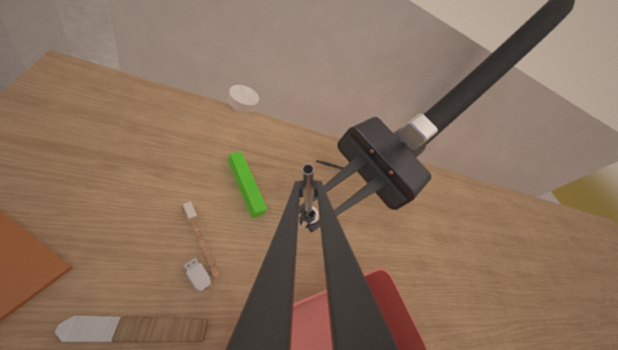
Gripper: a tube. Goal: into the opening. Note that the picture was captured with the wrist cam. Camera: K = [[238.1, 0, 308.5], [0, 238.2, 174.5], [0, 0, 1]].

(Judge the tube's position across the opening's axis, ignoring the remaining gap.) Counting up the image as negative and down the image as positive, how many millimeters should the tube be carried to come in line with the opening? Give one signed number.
+4 mm
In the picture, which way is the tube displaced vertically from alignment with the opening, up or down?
Up
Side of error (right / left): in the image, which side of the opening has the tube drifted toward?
Left
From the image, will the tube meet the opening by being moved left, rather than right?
No
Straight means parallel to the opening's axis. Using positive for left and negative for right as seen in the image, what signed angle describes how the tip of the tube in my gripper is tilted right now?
-6°
